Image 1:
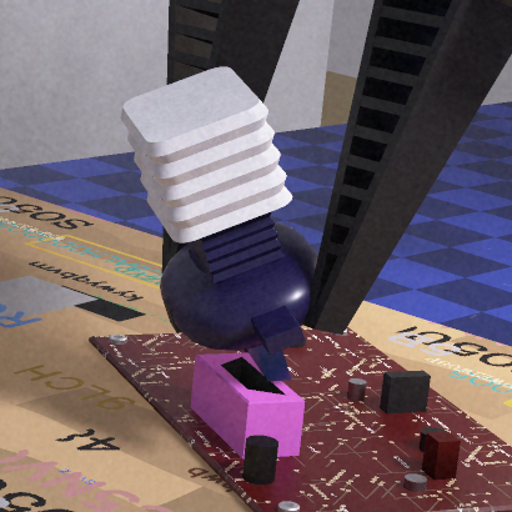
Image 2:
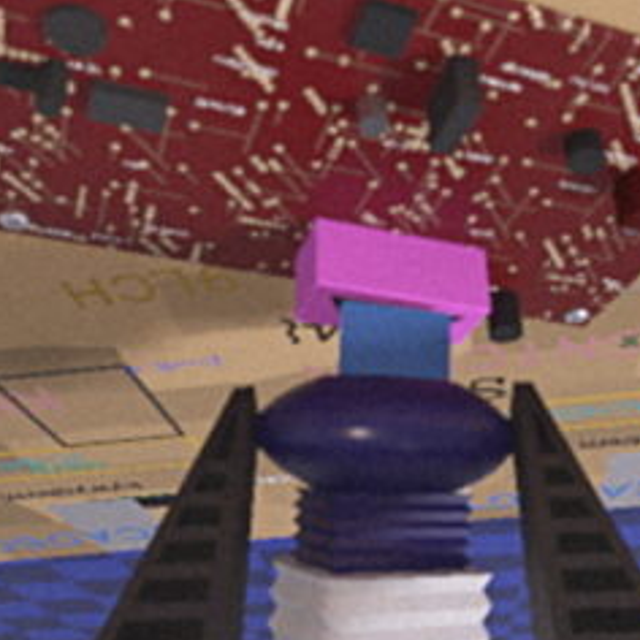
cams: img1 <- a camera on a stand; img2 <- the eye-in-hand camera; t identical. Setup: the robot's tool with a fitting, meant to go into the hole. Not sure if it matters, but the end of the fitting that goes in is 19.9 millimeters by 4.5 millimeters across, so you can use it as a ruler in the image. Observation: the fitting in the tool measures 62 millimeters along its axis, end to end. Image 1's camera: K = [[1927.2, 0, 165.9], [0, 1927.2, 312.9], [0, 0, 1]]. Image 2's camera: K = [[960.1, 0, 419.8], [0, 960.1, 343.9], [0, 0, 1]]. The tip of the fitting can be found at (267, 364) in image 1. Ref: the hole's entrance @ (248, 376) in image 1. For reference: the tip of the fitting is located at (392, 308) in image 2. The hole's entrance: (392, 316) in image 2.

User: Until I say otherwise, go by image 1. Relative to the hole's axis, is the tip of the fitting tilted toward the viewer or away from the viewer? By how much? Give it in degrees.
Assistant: away, 14°
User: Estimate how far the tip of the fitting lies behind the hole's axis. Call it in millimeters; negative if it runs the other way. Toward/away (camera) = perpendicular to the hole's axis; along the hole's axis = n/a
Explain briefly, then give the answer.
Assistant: Image 1: tip at (267, 364), hole at (248, 376)
Image 2: tip at (392, 308), hole at (392, 316)
Let g be the gap along the axis, d the offset away from image 1's camera, and s the offset to the right in image 1
s ≈ 3.8 mm
In image 1 it looks 2.9 mm out along the axis: 0.95 g + 0.33 d = 2.9
In image 2 it looks -0.1 mm across the axis (right is positive): -0.68 d + 0.73 s = -0.1
Solving: g = 1.6 mm, d = 4.2 mm
=> 4.2
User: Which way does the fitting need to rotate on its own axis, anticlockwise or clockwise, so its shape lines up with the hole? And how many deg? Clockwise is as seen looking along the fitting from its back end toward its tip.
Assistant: anticlockwise, 7°
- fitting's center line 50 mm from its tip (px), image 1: (205, 157)
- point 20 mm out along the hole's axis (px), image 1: (257, 285)
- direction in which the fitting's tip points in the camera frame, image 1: [0.27, 0.84, 0.47]
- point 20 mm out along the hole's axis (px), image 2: (398, 427)
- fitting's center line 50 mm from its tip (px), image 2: (377, 626)
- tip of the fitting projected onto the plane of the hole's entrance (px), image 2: (391, 299)
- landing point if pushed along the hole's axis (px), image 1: (267, 371)
